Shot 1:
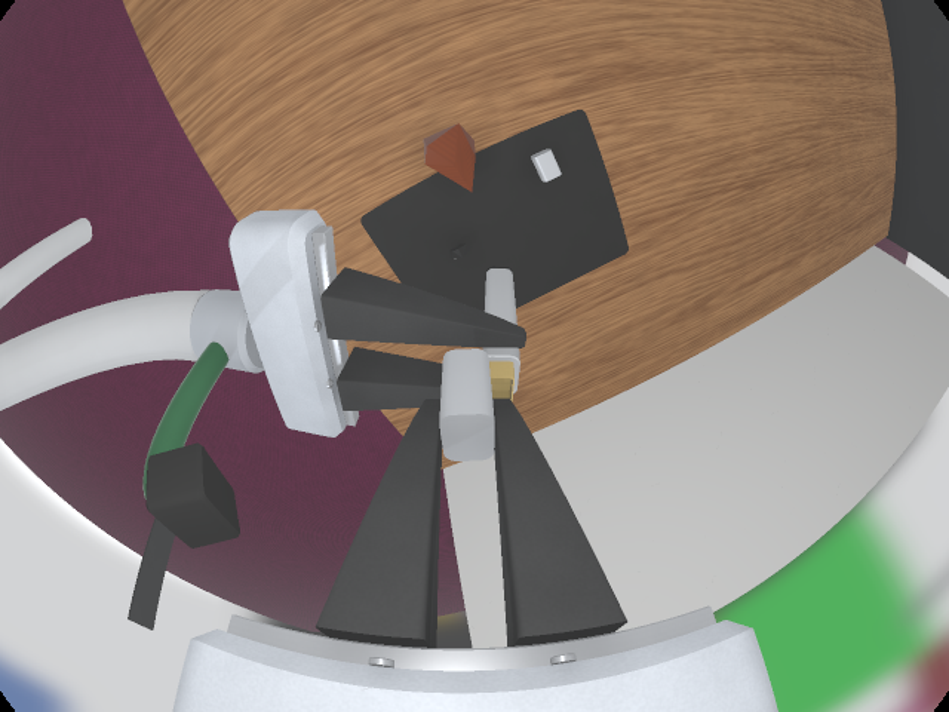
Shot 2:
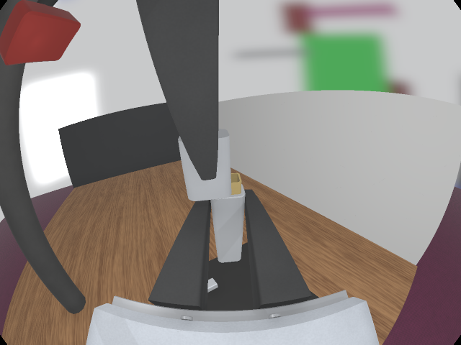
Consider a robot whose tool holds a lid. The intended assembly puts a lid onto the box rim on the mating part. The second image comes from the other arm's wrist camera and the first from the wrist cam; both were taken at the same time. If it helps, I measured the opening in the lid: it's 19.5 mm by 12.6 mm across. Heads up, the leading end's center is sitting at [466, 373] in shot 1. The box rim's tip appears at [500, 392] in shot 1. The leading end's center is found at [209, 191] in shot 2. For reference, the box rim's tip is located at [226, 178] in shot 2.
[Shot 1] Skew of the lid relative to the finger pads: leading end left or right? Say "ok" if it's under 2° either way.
ok
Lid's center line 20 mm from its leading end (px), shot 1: [467, 410]
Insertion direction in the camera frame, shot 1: [0.05, -0.63, 0.78]
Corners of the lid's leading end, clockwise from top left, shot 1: [442, 349], [488, 347], [488, 394], [447, 396]
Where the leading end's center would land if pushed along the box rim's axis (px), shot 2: [209, 193]
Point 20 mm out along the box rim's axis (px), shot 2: [226, 150]
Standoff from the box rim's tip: 1.7 mm
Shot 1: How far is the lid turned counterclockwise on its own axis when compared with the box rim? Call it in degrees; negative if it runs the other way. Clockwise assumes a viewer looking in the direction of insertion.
2
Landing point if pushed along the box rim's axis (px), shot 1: [466, 370]
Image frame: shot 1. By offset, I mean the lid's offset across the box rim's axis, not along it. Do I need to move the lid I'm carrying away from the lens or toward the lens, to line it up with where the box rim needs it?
I need to move it away from the lens.
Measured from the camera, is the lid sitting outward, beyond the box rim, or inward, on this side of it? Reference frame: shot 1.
Inward
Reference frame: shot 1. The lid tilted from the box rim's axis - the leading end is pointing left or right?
Left
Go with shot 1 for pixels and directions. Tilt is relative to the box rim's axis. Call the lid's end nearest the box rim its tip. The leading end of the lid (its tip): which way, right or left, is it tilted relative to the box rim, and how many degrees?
Left, 5°
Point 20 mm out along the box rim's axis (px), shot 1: [500, 429]
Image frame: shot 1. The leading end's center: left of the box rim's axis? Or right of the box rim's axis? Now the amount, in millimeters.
Left, 13.9 mm
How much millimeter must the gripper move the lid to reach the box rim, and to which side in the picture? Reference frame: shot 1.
13.9 mm to the right
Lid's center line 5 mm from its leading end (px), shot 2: [208, 183]
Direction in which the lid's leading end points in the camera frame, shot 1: [-0.03, -0.61, 0.79]
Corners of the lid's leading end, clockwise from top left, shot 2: [189, 185], [228, 181], [232, 197], [187, 202]
